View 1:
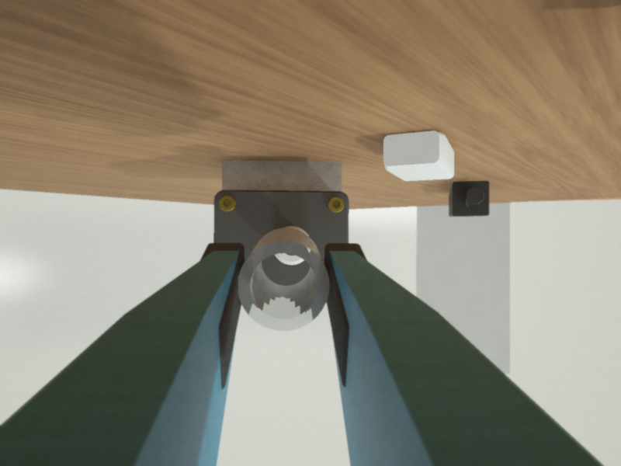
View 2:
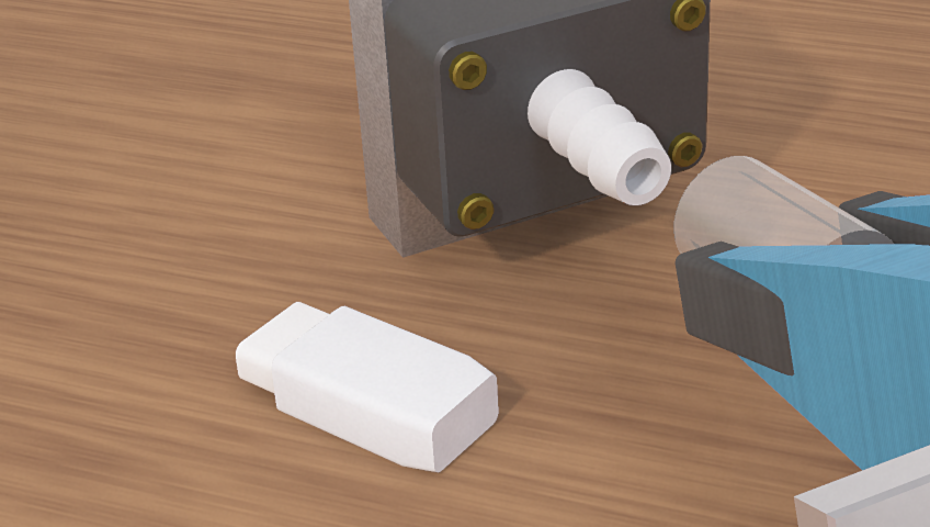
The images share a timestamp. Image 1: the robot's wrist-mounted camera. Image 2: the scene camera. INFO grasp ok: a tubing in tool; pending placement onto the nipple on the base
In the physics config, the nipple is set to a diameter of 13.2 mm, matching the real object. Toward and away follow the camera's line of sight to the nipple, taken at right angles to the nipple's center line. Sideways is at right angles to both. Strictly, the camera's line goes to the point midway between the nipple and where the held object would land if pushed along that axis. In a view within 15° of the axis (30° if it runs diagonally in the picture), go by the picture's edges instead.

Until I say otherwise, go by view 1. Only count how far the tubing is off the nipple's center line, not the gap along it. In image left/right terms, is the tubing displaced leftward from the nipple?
Yes
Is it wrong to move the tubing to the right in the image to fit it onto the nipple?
No
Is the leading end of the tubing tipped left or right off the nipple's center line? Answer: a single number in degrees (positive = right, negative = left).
1.2
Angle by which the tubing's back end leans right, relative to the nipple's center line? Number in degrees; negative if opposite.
-1.2
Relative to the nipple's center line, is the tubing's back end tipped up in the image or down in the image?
Down
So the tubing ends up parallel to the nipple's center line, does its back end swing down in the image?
No
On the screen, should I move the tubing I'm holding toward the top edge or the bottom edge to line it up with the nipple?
top
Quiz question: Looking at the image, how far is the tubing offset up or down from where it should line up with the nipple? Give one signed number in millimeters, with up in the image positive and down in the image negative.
-4 mm
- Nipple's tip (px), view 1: (292, 245)
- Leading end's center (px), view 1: (286, 261)
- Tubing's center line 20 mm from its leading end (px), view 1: (284, 276)
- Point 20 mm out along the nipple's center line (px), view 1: (293, 247)
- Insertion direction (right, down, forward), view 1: [-0.06, 0.01, 1.00]
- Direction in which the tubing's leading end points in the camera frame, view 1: [-0.04, -0.10, 0.99]
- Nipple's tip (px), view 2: (643, 176)
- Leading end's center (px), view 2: (725, 213)
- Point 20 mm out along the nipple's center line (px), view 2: (709, 235)
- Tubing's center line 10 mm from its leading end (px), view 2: (763, 238)
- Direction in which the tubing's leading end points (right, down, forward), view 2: [-0.44, -0.38, 0.81]
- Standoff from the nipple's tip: 21 mm
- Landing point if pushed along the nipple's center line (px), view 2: (654, 152)
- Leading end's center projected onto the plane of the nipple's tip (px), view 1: (285, 257)
